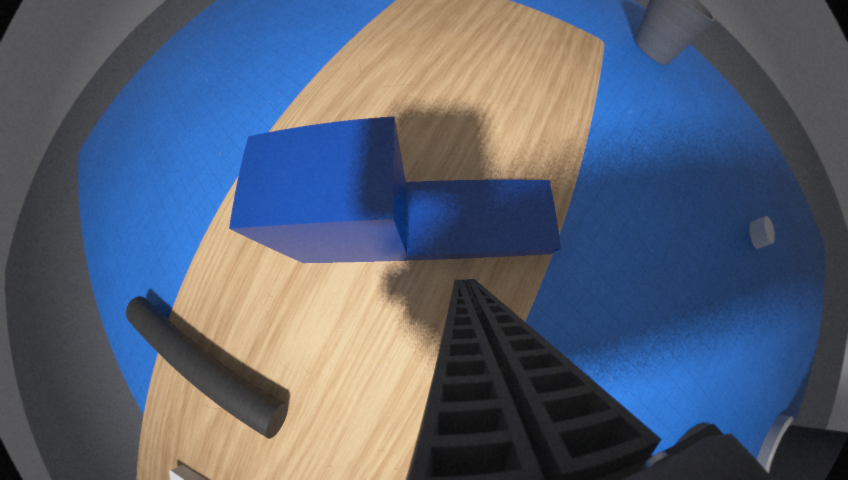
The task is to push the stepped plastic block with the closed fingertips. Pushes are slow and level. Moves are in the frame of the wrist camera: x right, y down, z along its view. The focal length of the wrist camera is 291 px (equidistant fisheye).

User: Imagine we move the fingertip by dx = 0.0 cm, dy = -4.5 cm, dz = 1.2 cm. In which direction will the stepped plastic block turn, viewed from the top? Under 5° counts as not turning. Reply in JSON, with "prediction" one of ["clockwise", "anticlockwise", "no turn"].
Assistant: {"prediction": "anticlockwise"}

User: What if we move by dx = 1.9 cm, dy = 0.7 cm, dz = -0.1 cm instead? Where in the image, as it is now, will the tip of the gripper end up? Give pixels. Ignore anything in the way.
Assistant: [498, 297]

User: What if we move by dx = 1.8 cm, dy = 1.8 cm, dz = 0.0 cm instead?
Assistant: [495, 316]

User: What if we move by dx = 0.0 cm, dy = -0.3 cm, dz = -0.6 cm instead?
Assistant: [466, 281]

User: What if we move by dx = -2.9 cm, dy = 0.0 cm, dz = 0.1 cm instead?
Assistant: [410, 285]

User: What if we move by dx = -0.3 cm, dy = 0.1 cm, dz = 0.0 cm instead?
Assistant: [458, 287]

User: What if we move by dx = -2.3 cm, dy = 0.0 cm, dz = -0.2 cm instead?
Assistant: [421, 286]
